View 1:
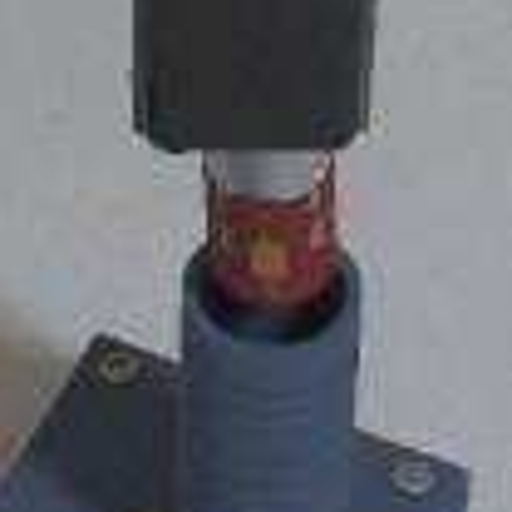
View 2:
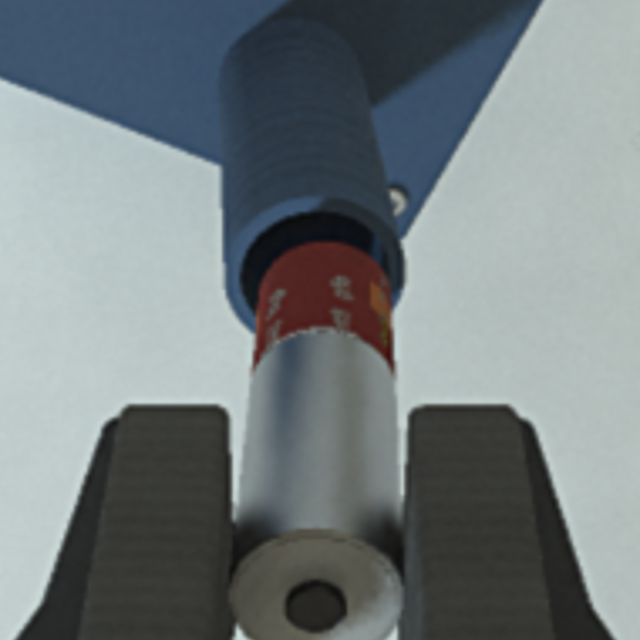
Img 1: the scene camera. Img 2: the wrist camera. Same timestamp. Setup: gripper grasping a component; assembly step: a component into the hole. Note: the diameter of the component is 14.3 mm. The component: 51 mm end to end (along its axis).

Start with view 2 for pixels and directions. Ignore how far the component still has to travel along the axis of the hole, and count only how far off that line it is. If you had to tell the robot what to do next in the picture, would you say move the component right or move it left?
I'd say move it left.

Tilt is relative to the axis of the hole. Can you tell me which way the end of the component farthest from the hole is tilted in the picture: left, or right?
Left

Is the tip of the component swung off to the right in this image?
Yes.

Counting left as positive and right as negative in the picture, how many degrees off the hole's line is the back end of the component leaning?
4°

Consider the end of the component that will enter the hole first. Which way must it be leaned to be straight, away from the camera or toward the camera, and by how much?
Toward the camera, 5°
